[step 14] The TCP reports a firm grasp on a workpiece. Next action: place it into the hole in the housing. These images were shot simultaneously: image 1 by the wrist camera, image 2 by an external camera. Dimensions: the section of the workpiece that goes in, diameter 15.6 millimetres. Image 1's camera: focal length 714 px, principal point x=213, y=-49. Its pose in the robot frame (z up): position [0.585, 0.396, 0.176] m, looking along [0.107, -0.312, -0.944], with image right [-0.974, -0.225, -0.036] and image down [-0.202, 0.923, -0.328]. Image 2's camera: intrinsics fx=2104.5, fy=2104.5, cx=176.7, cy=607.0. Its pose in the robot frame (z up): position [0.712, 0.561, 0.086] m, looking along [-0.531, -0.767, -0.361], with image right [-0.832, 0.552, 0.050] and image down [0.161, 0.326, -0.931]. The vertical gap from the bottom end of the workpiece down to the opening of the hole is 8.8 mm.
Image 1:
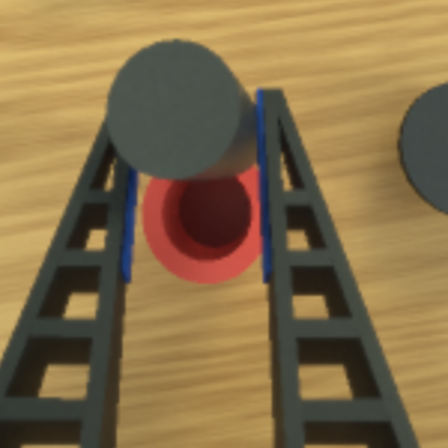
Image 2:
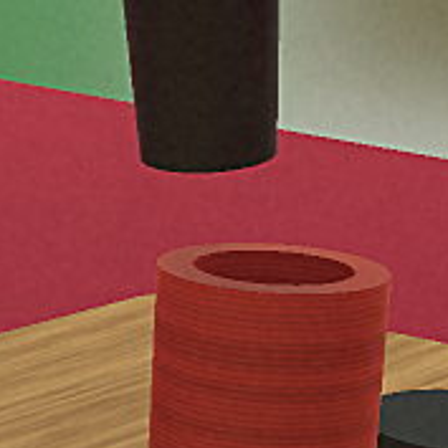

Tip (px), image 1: x=224, y=134
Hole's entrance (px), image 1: x=206, y=212
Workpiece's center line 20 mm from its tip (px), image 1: x=201, y=122
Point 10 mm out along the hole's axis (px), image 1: x=204, y=213
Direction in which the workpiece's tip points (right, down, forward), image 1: [0.18, 0.33, 0.93]
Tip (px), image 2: x=208, y=154
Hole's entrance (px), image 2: x=274, y=267
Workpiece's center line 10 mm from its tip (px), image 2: x=203, y=53
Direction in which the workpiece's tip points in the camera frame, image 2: [0.05, 0.89, 0.46]
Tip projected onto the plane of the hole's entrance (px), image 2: x=204, y=241
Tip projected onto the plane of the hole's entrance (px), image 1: x=225, y=139
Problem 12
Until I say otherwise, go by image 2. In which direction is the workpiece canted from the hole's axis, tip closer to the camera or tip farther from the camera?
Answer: Farther
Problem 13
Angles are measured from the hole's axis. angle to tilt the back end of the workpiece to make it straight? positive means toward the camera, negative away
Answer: -6°
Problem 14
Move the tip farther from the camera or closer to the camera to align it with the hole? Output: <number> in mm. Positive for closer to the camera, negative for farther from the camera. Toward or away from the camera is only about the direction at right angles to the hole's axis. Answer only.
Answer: 10.7
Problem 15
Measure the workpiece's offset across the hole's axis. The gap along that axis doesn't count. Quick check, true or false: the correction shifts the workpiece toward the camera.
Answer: True
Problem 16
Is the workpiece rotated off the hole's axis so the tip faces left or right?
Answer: Right
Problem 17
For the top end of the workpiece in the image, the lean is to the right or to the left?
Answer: left
